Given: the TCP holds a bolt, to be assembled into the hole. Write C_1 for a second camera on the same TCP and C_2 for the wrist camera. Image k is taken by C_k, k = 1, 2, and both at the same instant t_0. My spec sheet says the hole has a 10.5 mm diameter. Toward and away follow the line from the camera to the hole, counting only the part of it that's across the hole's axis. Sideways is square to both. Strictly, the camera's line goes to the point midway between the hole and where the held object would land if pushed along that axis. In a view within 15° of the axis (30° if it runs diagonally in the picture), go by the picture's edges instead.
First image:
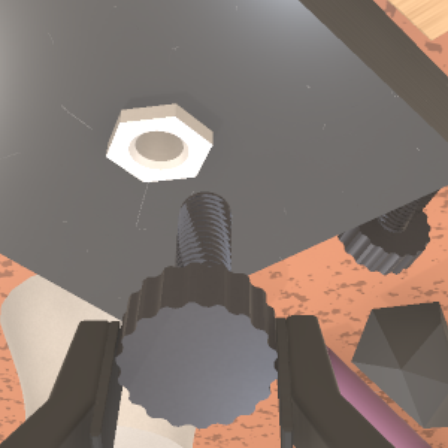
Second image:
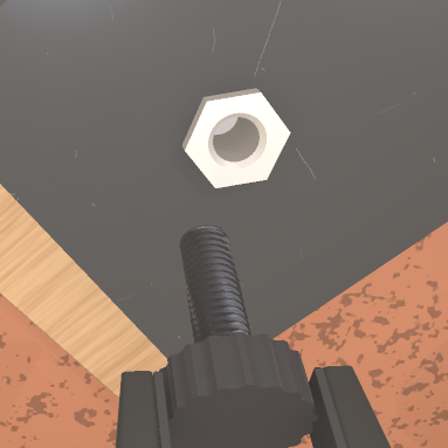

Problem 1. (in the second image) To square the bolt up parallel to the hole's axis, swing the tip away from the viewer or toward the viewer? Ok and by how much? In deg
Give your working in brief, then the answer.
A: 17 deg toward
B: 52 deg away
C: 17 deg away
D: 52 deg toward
Tip at (203, 241)
30 mm back along its center line: (229, 372)
If it were straight, that would be at (239, 325)
The difference has a component of 44.1 px away from the viewer
At about 5.14 px/mm, that's 44.1 / 5.14 = 8.6 mm
Its back end leans asin(8.6 / 30) = 17° that way, so its tip points toward the viewer
Answer: C

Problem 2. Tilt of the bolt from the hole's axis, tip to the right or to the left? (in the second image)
right

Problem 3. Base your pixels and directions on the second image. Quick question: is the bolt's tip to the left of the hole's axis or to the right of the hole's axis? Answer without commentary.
left

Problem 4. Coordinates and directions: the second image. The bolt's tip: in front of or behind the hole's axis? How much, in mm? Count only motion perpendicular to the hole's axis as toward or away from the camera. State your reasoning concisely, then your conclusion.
The second image: tip at (203, 241), hole at (237, 141)
The first image: tip at (205, 212), hole at (158, 150)
Let g be the gap along the axis, d the offset away from the second image's camera, and s the offset to the right in the second image
s ≈ -16.1 mm
In the second image it looks 11.9 mm out along the axis: 0.39 g + 0.91 d + 0.12 s = 11.9
In the first image it looks 10.8 mm out along the axis: 0.77 g - 0.49 d + 0.4 s = 10.8
Solving: g = 25.2 mm, d = 4.4 mm
Answer: behind, 4.4 mm

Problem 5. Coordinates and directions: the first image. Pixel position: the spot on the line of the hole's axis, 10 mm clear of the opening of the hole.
(155, 188)

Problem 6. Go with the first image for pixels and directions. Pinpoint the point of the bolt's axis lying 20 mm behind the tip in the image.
(201, 281)

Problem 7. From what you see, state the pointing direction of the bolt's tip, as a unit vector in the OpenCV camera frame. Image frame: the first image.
[0.00, -0.40, 0.92]

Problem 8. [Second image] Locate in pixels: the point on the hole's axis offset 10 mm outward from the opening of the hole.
(248, 156)

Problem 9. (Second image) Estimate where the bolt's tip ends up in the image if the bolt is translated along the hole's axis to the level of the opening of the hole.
(183, 192)

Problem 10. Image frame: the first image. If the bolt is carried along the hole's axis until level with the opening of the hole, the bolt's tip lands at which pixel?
(209, 113)

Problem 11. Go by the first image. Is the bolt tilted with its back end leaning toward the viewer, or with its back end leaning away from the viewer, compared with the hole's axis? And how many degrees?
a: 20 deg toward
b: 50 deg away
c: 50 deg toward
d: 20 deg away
a

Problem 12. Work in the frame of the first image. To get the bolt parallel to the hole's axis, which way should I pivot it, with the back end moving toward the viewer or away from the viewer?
away
